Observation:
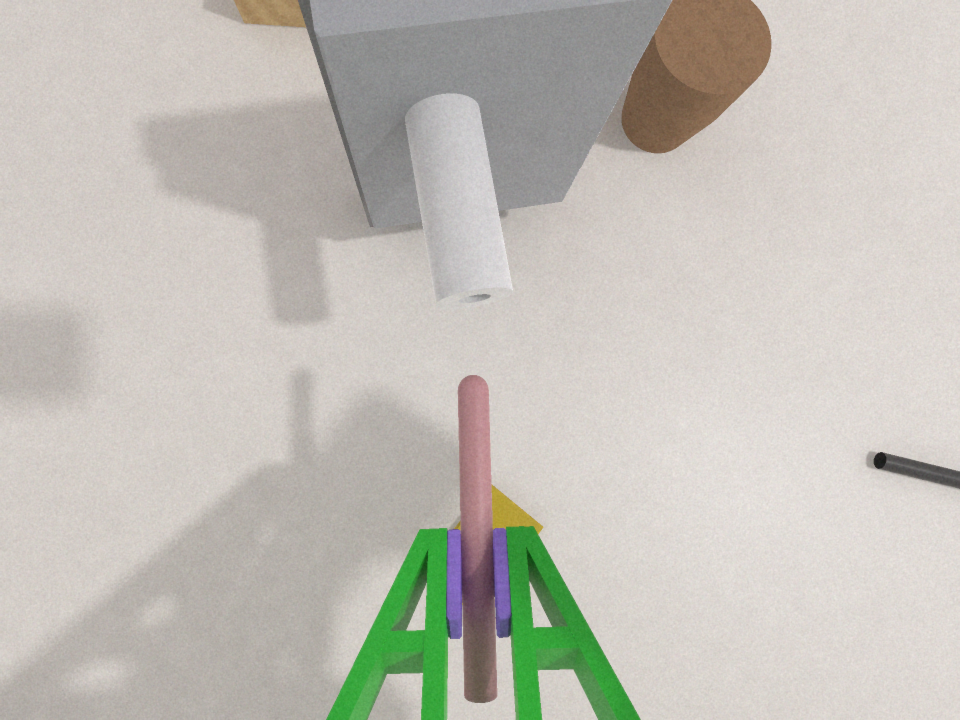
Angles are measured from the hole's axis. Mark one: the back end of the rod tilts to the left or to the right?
left
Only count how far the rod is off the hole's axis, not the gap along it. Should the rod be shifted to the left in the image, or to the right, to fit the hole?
It should be shifted to the right.
